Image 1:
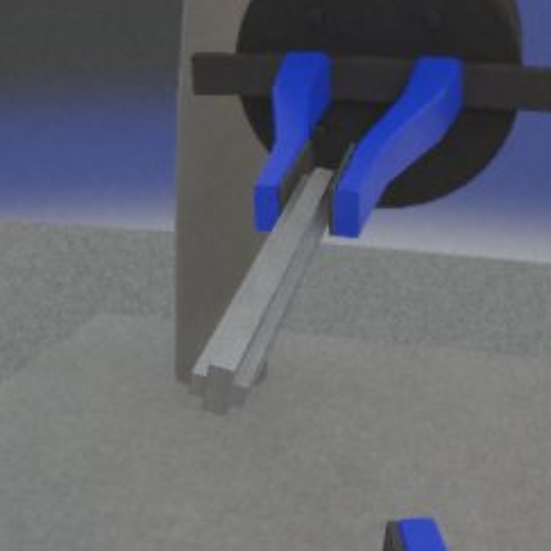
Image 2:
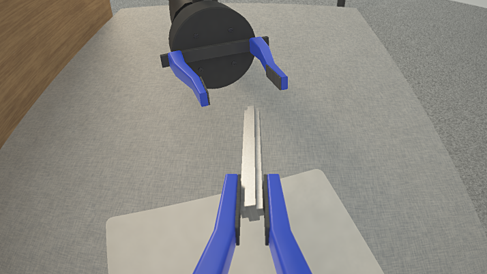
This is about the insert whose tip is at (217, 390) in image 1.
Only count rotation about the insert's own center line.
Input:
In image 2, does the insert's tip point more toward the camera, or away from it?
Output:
Away
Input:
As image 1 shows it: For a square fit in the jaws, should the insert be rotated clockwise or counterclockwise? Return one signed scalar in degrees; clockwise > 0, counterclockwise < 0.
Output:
-12
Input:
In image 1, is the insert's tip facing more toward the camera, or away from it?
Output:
Toward
